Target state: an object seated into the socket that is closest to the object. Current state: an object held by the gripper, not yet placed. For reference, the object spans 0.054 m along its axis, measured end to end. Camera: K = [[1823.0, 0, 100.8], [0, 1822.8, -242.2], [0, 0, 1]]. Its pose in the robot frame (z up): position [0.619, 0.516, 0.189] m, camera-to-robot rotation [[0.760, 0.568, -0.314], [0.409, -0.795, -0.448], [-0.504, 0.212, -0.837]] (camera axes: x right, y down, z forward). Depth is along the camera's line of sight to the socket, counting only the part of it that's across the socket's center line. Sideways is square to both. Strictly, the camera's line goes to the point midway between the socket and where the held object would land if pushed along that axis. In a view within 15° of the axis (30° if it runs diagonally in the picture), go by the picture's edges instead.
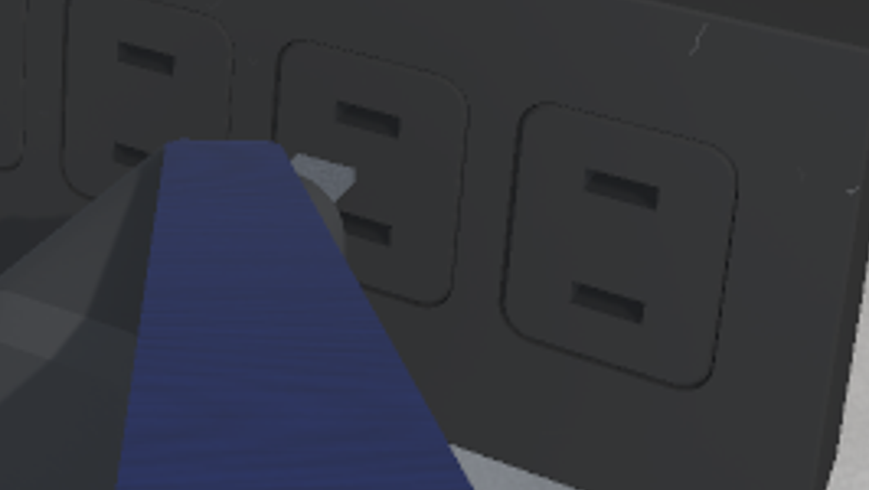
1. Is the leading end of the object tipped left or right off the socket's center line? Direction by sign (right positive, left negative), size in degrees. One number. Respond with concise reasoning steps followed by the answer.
Leading end at (324, 222)
30 mm back along its center line: (188, 363)
If it were straight, that would be at (190, 364)
The difference has a component of 2.2 px left
At about 11.51 px/mm, that's 2.2 / 11.51 = 0.2 mm
Its rear end leans asin(0.2 / 30) = 0° that way
Answer: 0
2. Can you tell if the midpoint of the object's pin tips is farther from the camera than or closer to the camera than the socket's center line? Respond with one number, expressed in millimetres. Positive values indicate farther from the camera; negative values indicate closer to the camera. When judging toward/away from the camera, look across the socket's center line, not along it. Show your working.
Leading end at (324, 222), socket at (362, 173)
Gap along the axis ≈ 8.1 mm
Pushed straight in, it lands at (355, 190)
Its miss has a component of 17.3 px farther from the camera
Scale that way ≈ 7.75 px/mm
Offset = 17.3 / 7.75 = 2.2 mm
Answer: +2.2
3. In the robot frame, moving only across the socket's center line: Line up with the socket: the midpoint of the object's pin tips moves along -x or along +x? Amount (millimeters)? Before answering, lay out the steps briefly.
Move right ≈ -0.6 mm, along [0.99, -0.13, 0.00]
Move farther from the camera ≈ -2.2 mm, along [-0.13, -0.99, 0.00]
x: -0.6 × 0.99 + -2.2 × -0.13 = -0.3 mm
Answer: -x, 0.3 mm
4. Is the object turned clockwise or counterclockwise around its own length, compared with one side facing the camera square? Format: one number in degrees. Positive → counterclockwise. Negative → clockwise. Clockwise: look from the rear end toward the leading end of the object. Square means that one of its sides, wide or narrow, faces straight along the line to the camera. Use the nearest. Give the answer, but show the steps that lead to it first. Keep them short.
Across its leading end, its midline runs from (297, 214) to (353, 230)
Square to the camera, that would run from (302, 200) to (346, 244)
So it's rolled about 35° counterclockwise
Answer: +35
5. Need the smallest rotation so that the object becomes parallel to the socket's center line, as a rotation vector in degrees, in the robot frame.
[0, 0, 0]
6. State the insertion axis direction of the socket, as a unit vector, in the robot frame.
[0.00, 0.00, -1.00]
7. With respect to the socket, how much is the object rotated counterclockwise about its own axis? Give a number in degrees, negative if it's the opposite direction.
+1
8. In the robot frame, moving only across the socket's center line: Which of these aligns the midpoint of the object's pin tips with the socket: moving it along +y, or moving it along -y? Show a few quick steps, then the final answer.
Move right ≈ -0.6 mm, along [0.99, -0.13, 0.00]
Move farther from the camera ≈ -2.2 mm, along [-0.13, -0.99, 0.00]
y: -0.6 × -0.13 + -2.2 × -0.99 = 2.3 mm
Answer: +y
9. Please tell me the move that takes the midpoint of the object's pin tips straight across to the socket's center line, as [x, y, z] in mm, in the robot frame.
[-0.3, 2.3, 0.0]
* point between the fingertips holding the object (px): (216, 314)
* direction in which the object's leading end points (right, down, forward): [0.51, -0.21, 0.83]
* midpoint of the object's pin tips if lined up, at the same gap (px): (332, 205)
